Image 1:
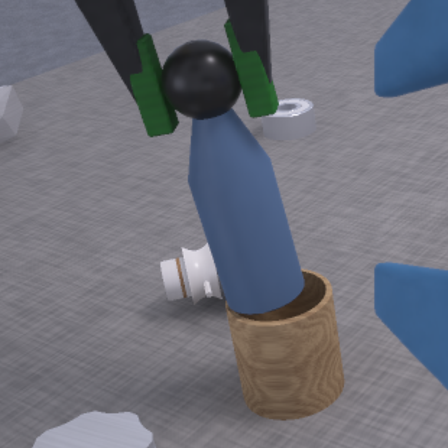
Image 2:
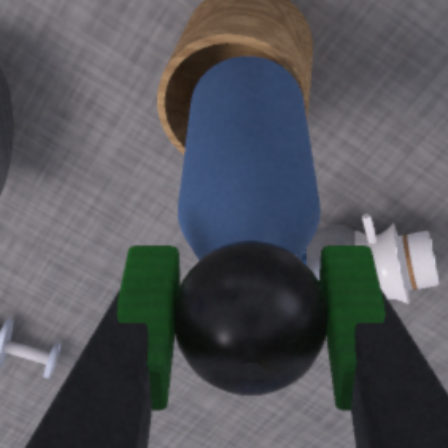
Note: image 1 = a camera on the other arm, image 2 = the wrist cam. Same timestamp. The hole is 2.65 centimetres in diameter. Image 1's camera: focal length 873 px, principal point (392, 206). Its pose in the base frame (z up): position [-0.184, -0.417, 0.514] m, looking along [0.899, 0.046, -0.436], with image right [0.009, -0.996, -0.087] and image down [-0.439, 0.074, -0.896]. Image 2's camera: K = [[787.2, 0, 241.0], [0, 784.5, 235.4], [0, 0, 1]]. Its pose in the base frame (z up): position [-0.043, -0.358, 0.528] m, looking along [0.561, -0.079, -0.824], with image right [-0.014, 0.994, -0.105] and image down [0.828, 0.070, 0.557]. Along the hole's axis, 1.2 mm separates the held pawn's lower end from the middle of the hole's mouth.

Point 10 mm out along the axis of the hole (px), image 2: (225, 131)
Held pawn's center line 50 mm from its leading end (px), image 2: (249, 261)
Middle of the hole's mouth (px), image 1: (278, 294)
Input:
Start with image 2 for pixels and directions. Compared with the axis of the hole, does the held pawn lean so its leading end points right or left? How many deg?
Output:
Left, 6°
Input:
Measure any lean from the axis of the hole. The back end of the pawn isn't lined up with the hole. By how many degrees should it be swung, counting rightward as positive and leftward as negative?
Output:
-6°
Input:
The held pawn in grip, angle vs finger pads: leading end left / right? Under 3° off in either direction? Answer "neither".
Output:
neither
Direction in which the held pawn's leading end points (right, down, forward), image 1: [0.19, 0.88, 0.43]
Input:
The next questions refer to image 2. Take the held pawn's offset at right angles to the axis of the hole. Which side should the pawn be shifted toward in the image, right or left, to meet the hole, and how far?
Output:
Left, 2.9 mm
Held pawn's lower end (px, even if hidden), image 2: (247, 109)
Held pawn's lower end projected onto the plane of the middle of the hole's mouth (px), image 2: (248, 106)
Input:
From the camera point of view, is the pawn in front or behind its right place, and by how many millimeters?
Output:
In front, 1.4 mm
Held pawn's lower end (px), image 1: (266, 292)
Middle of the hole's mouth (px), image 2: (231, 108)
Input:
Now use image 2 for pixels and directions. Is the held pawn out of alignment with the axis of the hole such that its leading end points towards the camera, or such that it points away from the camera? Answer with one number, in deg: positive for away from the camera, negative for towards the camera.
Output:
1
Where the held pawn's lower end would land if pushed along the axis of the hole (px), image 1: (267, 296)
